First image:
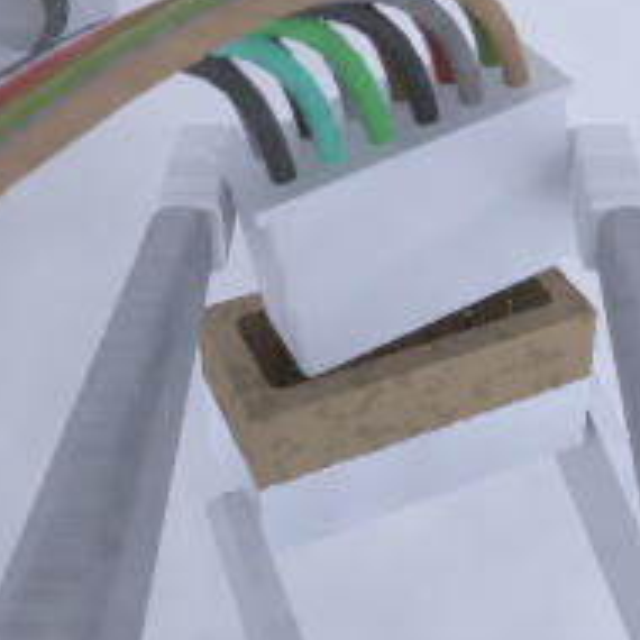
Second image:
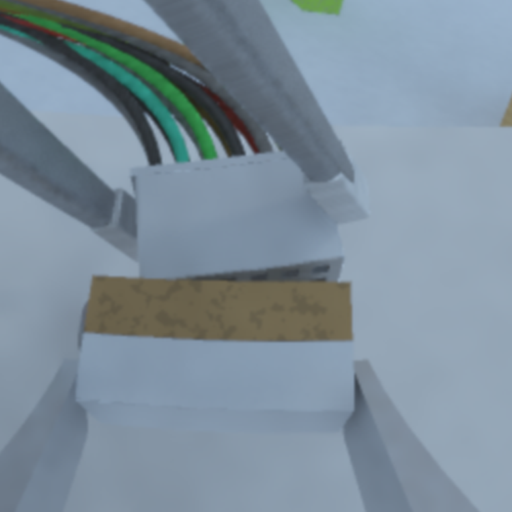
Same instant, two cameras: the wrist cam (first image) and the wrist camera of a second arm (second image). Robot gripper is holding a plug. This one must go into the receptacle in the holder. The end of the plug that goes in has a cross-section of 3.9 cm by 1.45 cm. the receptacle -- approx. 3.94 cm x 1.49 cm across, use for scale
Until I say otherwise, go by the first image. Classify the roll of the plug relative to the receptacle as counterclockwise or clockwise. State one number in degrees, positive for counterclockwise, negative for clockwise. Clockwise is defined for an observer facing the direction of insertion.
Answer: +1

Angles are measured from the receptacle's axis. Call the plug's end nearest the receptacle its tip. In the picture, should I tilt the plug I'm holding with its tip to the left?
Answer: Yes

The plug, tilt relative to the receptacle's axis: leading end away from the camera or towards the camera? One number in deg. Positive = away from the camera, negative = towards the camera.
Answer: +3

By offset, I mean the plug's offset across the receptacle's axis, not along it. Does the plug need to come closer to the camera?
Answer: Yes.

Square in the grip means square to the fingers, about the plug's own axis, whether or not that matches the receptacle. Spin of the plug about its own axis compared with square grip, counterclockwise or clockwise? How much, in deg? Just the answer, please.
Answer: Counterclockwise, 26°

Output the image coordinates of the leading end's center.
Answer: (424, 283)

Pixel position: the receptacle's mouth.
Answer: (396, 310)

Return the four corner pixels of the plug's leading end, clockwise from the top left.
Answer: (265, 313), (526, 197), (584, 253), (308, 381)

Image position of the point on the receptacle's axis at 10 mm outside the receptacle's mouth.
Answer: (395, 247)

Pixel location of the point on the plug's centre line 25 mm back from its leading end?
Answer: (393, 122)

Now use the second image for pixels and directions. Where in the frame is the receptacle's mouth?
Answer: (222, 302)

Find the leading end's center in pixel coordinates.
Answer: (243, 286)

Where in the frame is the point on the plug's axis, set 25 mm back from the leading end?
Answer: (228, 180)

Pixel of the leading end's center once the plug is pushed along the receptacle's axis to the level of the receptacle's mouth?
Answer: (242, 302)

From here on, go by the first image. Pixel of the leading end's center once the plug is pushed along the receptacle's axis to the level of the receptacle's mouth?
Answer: (424, 303)
